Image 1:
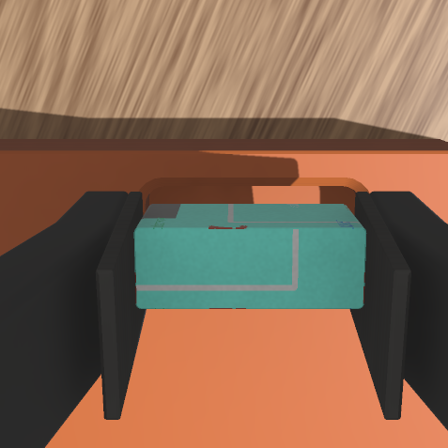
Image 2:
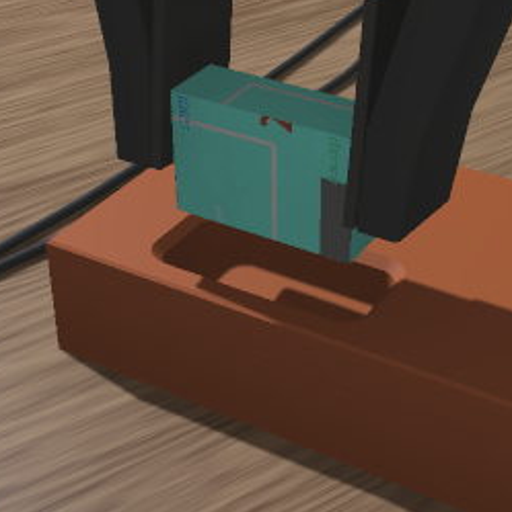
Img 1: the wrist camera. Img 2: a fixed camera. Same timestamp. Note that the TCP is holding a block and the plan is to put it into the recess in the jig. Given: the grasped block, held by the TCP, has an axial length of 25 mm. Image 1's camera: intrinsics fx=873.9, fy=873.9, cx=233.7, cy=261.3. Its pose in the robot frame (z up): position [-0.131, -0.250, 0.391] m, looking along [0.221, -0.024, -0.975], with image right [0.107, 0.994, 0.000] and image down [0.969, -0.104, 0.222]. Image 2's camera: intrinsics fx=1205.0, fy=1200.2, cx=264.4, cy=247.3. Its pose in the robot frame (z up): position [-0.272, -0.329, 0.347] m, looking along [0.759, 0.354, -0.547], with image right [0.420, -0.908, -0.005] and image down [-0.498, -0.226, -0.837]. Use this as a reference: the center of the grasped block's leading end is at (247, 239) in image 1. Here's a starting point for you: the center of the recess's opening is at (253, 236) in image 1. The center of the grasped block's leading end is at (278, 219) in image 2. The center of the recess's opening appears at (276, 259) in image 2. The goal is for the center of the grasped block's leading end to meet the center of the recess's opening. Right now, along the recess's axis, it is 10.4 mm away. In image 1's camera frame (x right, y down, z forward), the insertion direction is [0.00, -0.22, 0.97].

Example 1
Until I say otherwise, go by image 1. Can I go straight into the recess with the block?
Yes. It's lined up and straight, so push it straight in.
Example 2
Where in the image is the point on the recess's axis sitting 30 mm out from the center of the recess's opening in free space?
(257, 271)
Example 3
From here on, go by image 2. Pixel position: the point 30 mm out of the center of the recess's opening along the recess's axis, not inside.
(276, 120)
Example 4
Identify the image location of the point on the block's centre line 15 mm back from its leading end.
(278, 148)
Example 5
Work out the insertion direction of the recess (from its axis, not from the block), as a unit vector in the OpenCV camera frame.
[0.00, 0.84, 0.55]
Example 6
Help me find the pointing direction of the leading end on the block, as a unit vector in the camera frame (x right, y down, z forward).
[0.01, 0.84, 0.55]
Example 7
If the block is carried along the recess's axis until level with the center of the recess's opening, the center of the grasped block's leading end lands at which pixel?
(278, 265)
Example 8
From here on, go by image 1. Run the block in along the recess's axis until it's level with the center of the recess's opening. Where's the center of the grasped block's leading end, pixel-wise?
(246, 228)
